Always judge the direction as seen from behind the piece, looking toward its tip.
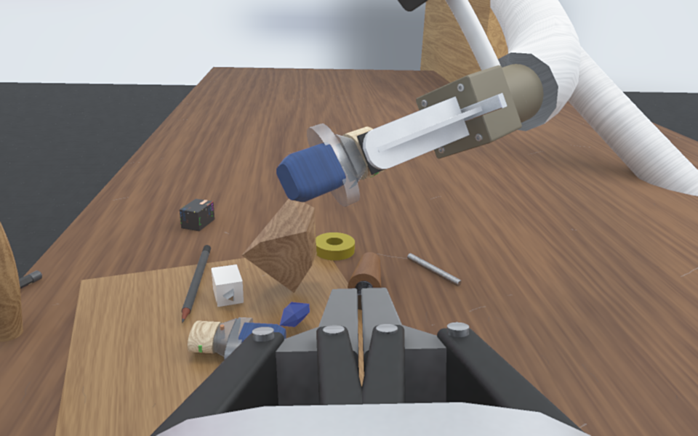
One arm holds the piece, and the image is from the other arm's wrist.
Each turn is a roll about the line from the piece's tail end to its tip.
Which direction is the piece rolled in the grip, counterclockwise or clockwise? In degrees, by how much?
clockwise, 8°

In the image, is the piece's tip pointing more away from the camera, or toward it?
toward
